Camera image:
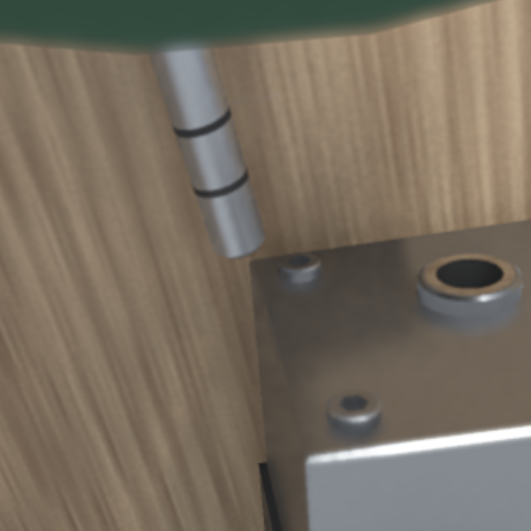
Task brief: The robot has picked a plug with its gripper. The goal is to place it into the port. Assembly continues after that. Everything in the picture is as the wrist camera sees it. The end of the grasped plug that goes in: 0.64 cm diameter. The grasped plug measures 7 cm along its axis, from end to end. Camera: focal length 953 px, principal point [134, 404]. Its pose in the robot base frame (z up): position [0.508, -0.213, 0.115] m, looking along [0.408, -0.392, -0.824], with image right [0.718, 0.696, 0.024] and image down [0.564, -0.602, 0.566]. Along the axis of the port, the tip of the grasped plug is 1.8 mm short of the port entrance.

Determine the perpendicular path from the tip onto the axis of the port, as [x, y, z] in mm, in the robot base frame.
[14.3, 18.7, 10.9]
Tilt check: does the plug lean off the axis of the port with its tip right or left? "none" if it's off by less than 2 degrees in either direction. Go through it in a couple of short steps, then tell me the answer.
Tip at [241, 247]
20 mm back along its center line: [193, 92]
If it were straight, that would be at [225, 77]
The difference has a component of 29.7 px left
At about 9.38 px/mm, that's 29.7 / 9.38 = 3.2 mm
Its back end leans asin(3.2 / 20) = 9° that way, so its tip points right
Answer: Right
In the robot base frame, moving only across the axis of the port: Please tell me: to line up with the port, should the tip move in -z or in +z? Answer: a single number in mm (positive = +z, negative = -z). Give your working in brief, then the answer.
Move right ≈ 25.2 mm, along [0.60, 0.78, 0.20]
Move away from the camera ≈ -6.1 mm, along [0.12, 0.16, -0.98]
z: 25.2 × 0.2 + -6.1 × -0.98 = 11.0 mm
Answer: 11.0
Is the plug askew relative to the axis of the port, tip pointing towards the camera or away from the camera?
Away
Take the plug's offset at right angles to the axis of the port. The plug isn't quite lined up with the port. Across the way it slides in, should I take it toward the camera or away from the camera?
toward
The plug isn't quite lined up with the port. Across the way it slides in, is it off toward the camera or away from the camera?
away
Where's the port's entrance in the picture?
[469, 273]
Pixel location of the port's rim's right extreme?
[503, 272]
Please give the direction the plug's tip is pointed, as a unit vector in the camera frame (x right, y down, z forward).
[0.32, 0.72, 0.62]
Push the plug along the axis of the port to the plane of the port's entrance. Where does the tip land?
[242, 261]
